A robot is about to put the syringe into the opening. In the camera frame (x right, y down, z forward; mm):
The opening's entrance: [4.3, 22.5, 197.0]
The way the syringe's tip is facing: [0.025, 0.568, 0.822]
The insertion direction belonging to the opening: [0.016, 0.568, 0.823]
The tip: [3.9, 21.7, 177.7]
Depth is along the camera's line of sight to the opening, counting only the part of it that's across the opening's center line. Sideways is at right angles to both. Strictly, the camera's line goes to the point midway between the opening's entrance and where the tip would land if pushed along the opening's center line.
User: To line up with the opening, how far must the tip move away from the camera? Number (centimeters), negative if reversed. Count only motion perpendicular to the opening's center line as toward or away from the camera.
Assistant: 1.04

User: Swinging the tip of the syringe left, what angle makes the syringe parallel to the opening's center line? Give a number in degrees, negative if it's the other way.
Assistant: 1

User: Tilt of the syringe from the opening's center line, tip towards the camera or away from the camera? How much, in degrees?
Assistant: 0°
